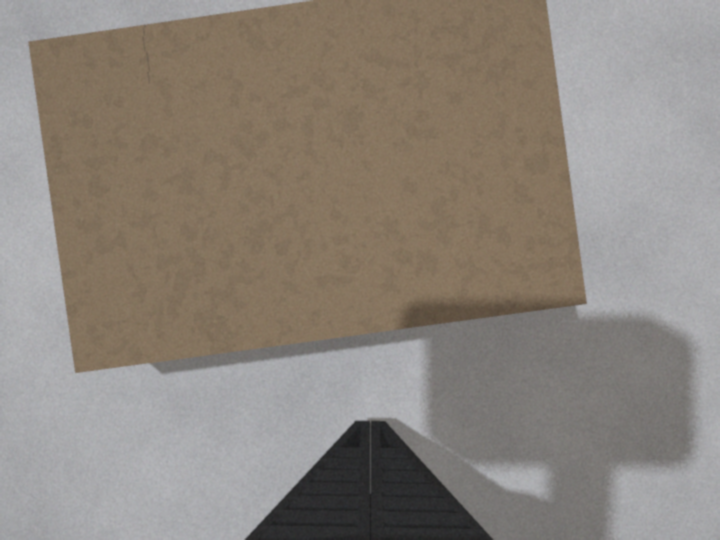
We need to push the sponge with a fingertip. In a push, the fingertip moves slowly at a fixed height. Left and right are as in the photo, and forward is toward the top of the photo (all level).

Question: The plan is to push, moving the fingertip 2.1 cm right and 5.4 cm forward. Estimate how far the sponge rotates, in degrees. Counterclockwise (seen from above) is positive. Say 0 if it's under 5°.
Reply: 25

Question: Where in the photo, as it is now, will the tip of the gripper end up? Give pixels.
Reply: (460, 201)

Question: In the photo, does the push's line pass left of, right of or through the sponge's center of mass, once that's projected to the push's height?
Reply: Right of it

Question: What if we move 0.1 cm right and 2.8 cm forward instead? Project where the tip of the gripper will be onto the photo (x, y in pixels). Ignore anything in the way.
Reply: (372, 313)
